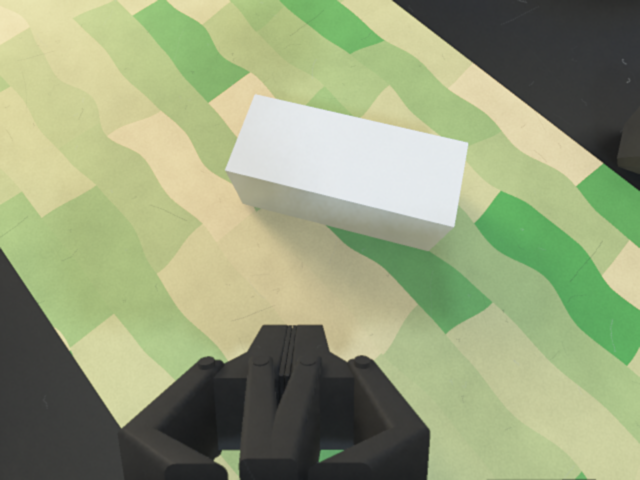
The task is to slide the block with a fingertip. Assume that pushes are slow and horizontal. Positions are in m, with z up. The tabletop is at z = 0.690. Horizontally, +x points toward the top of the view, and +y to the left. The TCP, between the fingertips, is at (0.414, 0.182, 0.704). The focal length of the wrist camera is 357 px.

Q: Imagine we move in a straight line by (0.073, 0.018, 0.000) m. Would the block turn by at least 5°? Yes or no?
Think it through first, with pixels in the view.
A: The push goes from (293, 353) to (255, 172).
In the view, it goes mostly up.
The center of mass is at (345, 176).
The push's line passes left of the center of mass.
Pushing up, left of the center of mass, turns it clockwise.
Answer: Yes
